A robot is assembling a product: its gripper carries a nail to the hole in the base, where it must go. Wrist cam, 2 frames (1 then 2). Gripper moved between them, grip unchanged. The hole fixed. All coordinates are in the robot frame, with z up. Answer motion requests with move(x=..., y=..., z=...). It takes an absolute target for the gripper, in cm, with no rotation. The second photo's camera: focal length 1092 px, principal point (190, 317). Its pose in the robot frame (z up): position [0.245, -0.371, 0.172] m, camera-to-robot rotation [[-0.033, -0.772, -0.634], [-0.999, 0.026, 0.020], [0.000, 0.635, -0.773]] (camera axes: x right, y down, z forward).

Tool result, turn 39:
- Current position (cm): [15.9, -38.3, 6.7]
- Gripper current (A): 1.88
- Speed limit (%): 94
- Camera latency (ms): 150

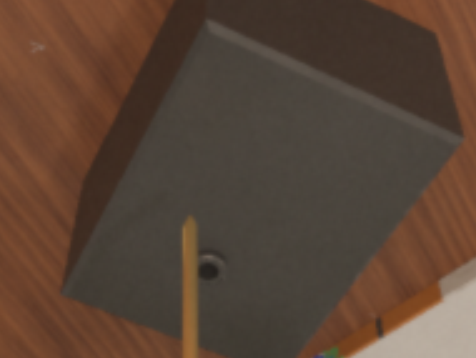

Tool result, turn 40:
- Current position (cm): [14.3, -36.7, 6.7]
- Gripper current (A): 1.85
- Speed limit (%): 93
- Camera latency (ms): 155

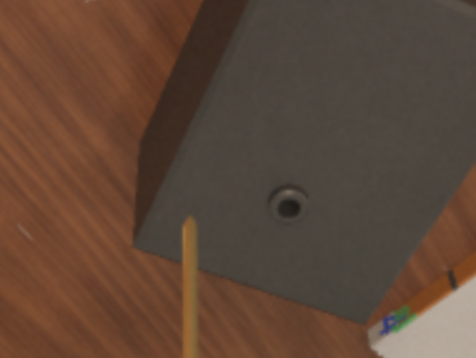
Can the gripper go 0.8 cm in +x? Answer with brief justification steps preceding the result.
Now at [14.3, -36.7, 6.7]
Move by [0.8, 0.0, 0.0]
x: 14.3 + 0.8 = 15.1
y: -36.7 + 0.0 = -36.7
z: 6.7 + 0.0 = 6.7
So: move(x=15.1, y=-36.7, z=6.7)
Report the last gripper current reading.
1.85 A
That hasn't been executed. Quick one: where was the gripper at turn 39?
[15.9, -38.3, 6.7]
